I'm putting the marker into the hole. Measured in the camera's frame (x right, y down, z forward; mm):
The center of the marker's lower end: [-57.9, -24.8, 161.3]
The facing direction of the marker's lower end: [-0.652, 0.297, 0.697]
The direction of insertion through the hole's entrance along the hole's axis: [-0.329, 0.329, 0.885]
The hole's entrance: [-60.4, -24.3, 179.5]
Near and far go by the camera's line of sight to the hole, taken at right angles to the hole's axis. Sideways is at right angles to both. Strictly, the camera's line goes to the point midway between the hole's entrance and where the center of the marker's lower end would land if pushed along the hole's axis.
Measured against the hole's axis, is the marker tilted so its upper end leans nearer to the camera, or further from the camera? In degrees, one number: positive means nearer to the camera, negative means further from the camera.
-0.5

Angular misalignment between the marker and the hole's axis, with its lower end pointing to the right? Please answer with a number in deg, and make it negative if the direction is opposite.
-21.6

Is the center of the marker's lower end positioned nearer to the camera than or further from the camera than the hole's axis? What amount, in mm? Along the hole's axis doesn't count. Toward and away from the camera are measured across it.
6 mm nearer

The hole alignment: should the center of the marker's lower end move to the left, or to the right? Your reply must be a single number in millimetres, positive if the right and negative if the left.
4
